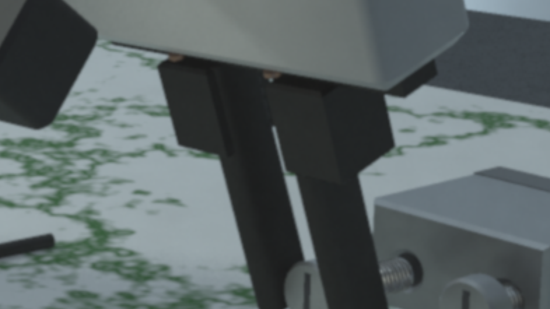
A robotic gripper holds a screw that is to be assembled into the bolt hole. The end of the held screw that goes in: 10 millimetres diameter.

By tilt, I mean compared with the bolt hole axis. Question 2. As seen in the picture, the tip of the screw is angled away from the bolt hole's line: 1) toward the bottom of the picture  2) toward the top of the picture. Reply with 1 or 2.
1
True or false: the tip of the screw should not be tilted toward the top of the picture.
False
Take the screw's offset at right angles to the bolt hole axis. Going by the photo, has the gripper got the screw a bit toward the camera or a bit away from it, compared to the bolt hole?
A bit toward the camera, 8 mm.
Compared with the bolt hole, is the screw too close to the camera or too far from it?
Too close
